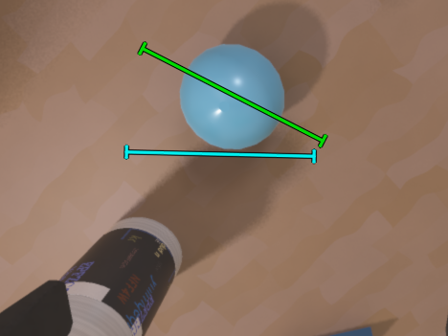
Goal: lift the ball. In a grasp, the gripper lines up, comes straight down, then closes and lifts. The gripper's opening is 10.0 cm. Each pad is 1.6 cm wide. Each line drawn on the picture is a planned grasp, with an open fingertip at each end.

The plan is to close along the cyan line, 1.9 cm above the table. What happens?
A finger catches its edge, and pushes it aside.
